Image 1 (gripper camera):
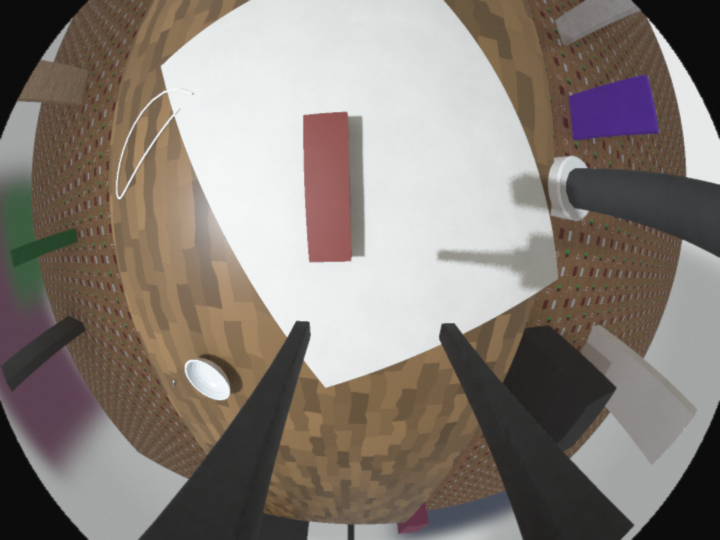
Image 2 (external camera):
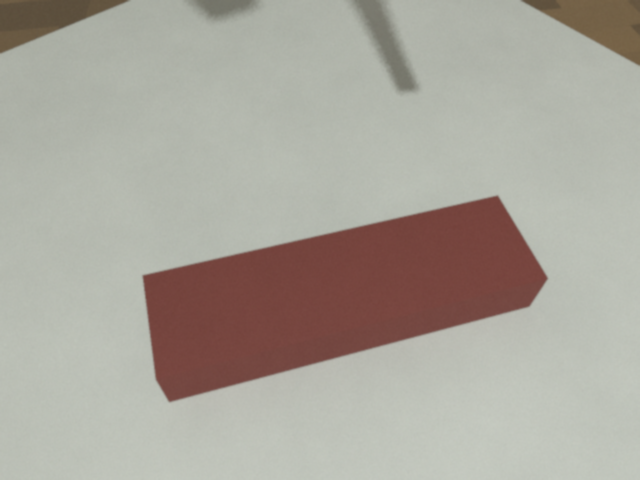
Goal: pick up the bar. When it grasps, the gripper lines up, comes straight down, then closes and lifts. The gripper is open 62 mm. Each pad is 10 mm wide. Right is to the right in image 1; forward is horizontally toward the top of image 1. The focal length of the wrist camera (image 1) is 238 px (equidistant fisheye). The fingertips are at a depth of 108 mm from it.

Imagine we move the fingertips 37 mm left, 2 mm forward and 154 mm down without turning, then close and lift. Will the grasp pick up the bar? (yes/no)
yes

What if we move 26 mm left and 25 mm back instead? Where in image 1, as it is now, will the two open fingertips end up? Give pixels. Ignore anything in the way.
[268, 364] and [384, 371]

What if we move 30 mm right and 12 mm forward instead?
[374, 305] and [496, 305]

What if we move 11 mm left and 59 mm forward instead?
[274, 199] and [428, 203]

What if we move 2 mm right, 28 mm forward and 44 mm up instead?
[277, 327] and [502, 327]
